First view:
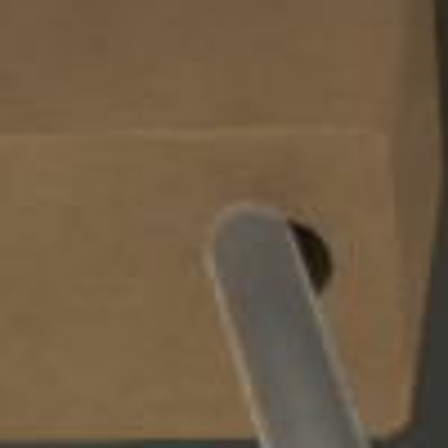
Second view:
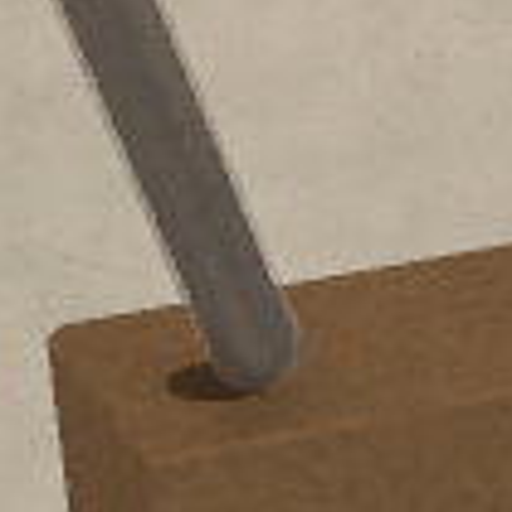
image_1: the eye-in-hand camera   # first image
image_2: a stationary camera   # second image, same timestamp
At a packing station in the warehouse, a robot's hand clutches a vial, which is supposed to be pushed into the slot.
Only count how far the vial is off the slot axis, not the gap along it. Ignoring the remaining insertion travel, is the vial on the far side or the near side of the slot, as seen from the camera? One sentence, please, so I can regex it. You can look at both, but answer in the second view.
It is on the near side.

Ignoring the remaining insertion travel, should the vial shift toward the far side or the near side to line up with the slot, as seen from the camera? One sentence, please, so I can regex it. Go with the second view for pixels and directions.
It should shift toward the far side.

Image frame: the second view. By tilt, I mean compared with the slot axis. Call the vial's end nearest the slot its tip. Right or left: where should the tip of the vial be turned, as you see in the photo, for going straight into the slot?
left

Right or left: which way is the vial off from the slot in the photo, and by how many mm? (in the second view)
Right, 4 mm

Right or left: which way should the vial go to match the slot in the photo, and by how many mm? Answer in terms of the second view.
Left, 4 mm
